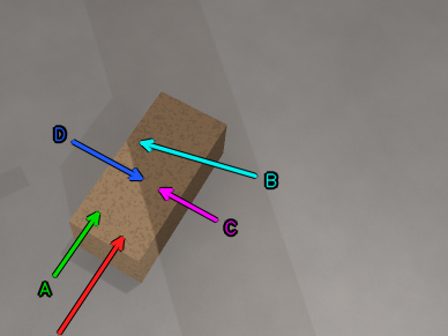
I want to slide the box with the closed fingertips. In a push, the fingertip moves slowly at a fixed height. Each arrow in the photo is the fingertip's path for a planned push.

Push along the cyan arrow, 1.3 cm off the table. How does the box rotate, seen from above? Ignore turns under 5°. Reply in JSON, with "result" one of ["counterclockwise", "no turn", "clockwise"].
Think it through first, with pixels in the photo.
The push goes from (255, 175) to (142, 142).
In the photo, it goes mostly left.
The center of mass is at (151, 184).
The push's line passes above the center of mass.
Pushing left, above the center of mass, turns it counterclockwise.
Answer: {"result": "counterclockwise"}
